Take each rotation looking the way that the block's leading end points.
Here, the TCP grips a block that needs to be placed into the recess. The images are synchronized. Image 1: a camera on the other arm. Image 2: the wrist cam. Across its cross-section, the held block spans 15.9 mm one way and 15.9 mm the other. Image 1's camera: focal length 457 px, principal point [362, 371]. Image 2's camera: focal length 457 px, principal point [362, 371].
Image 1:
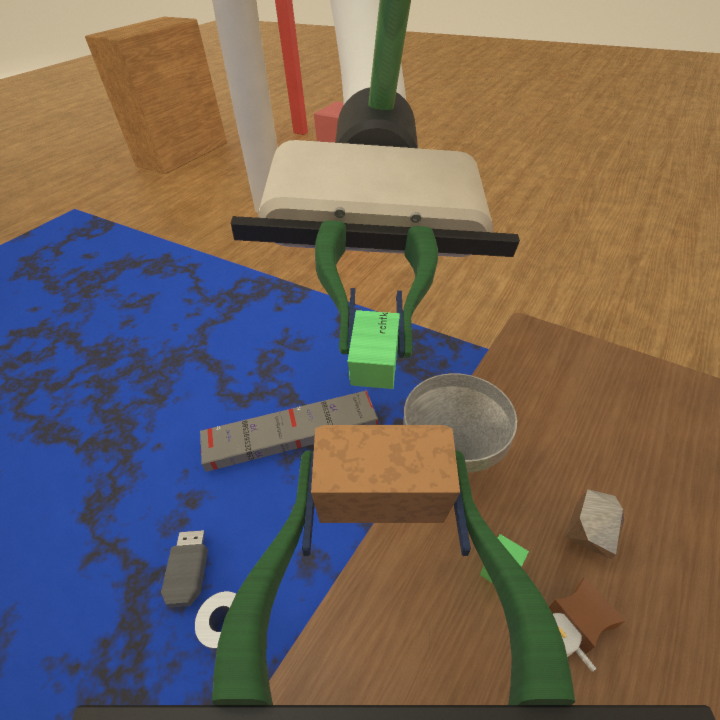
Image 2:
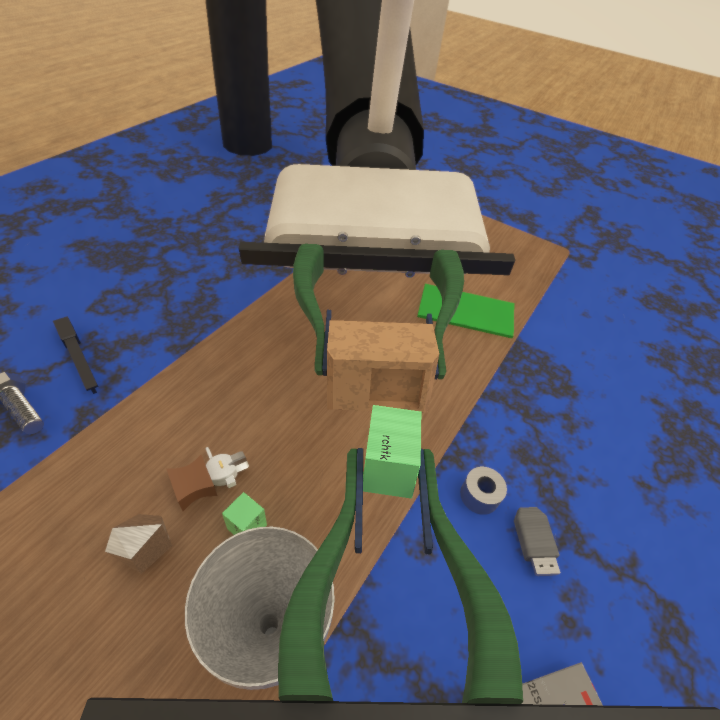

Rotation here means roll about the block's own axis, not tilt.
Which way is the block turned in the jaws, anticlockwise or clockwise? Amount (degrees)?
5° clockwise
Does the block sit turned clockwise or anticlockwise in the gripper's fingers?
clockwise
